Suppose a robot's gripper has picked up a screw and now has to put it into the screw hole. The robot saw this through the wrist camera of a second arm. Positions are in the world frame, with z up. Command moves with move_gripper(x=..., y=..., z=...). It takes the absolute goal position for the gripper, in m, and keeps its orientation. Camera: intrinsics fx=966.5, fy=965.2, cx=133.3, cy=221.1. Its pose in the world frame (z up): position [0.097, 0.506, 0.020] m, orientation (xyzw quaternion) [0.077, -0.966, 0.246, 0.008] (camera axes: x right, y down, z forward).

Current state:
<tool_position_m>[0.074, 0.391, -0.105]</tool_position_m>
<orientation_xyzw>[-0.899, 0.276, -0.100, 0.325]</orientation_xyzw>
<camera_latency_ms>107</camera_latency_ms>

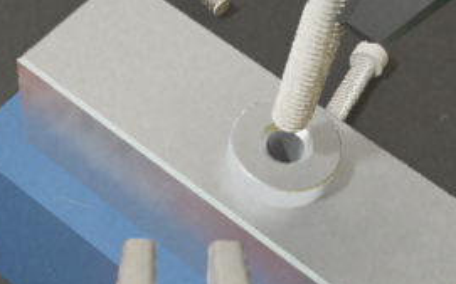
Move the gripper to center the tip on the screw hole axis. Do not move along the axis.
move_gripper(x=0.073, y=0.389, z=-0.105)
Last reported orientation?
[-0.899, 0.276, -0.100, 0.325]
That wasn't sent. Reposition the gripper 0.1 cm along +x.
move_gripper(x=0.075, y=0.391, z=-0.105)
